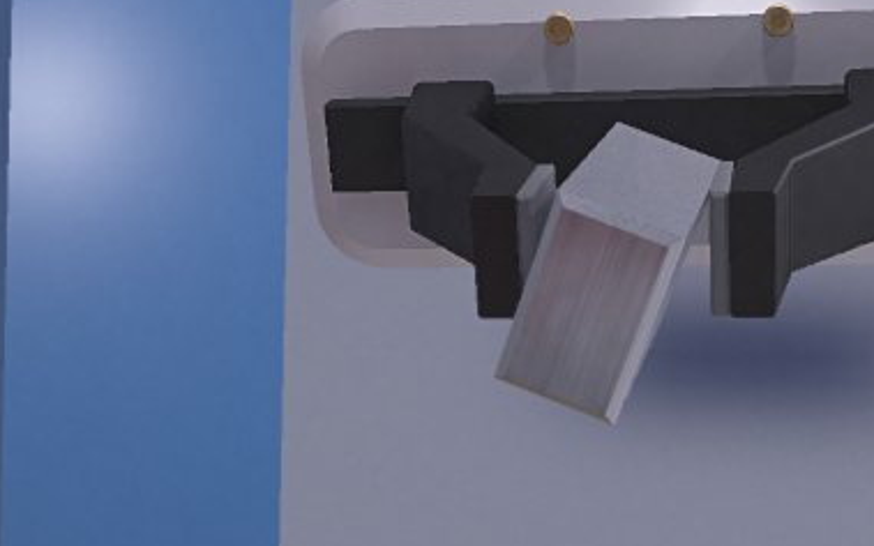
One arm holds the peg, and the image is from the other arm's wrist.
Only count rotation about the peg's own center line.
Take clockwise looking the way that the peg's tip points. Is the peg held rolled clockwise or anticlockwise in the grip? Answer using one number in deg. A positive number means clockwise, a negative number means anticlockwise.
-21.5
